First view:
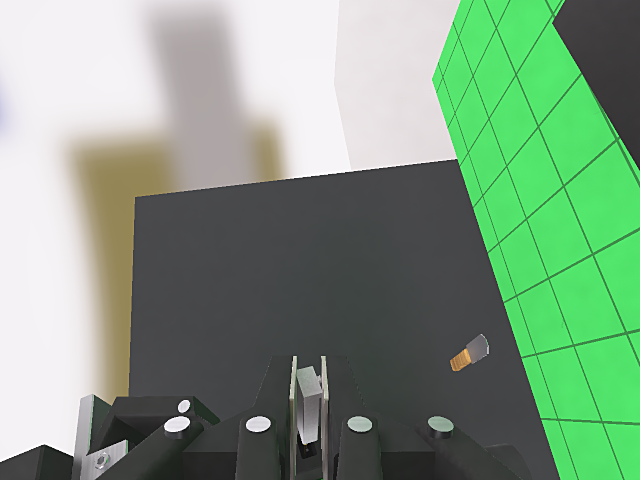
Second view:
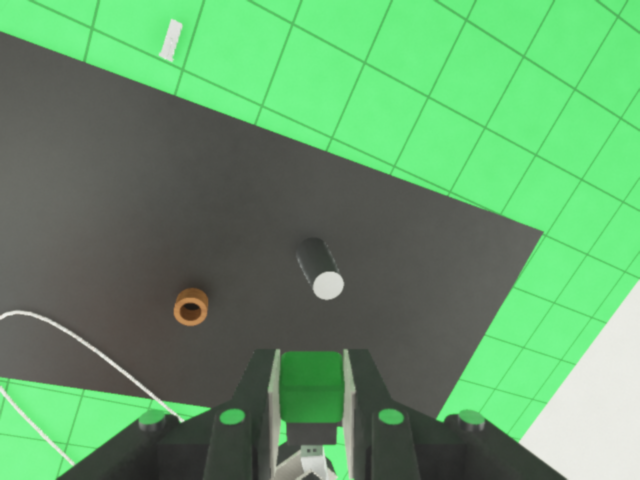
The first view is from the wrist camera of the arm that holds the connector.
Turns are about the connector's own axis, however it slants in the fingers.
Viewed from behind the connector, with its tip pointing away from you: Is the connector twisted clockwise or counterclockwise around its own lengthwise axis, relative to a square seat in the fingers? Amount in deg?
counterclockwise, 17 deg
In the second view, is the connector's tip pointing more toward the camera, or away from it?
toward
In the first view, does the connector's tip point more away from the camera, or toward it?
away
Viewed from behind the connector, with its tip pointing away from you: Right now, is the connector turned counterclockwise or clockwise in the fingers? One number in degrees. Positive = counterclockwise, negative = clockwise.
+17
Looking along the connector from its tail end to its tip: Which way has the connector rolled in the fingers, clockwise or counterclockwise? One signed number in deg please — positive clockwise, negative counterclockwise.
-17
